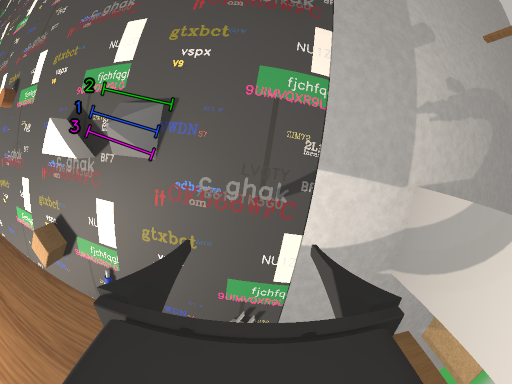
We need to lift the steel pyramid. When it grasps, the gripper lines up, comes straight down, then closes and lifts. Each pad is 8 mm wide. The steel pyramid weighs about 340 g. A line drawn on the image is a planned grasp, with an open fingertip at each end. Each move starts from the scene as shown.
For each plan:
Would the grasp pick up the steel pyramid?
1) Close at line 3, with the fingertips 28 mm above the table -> No
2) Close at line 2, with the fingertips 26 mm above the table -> No
